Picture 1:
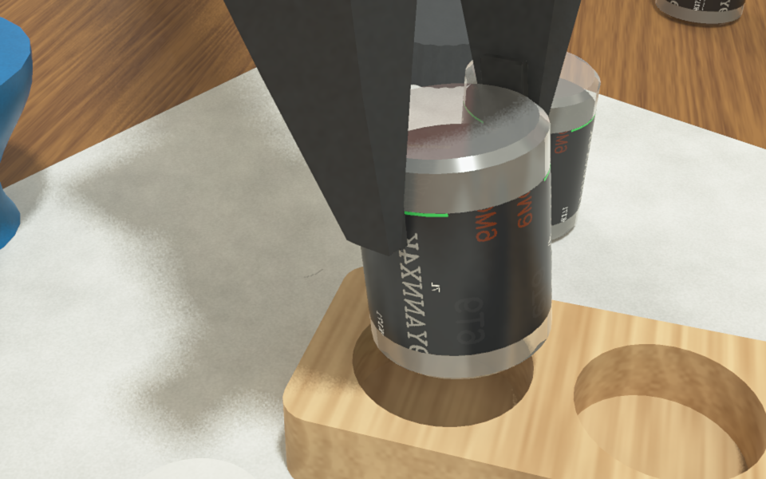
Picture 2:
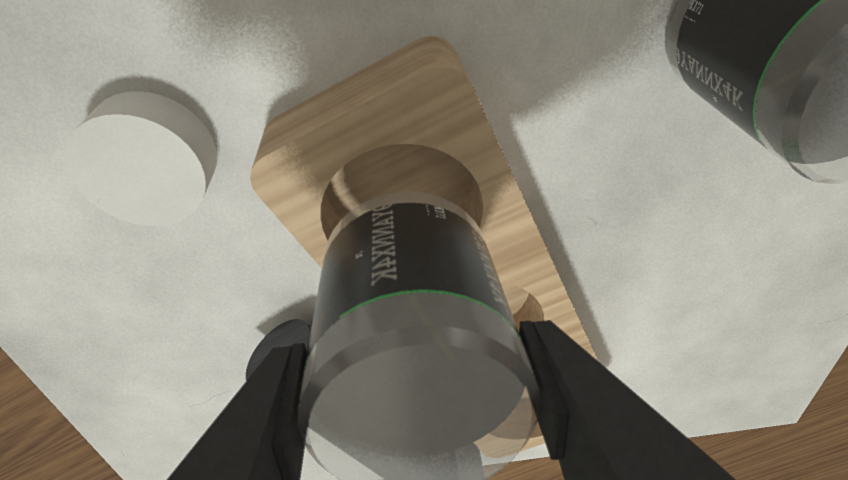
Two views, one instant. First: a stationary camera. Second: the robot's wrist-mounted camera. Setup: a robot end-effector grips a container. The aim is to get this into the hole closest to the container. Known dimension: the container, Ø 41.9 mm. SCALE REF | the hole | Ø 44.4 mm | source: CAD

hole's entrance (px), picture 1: (442, 359)
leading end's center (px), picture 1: (461, 327)
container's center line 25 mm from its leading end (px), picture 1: (454, 235)
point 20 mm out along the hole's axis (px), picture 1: (447, 296)
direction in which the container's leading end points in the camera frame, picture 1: [0.10, 0.86, 0.51]
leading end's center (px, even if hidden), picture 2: (406, 262)
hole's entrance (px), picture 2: (402, 216)
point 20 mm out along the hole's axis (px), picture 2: (408, 264)
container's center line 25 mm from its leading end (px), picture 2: (412, 323)
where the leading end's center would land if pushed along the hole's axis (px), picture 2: (403, 230)
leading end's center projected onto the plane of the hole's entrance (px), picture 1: (457, 369)
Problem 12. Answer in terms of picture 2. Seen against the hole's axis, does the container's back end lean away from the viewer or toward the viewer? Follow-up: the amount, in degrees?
8.5° toward
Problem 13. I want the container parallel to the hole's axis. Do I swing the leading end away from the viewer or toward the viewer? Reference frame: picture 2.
toward
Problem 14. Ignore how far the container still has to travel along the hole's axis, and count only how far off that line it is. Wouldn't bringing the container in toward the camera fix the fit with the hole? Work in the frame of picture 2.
Yes
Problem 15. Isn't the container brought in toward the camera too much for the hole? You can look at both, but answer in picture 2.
No
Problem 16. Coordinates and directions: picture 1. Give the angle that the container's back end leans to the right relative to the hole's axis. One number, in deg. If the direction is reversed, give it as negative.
-7.3
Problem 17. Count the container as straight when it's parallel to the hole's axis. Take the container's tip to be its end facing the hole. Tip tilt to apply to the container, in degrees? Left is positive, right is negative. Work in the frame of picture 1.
+7.3°
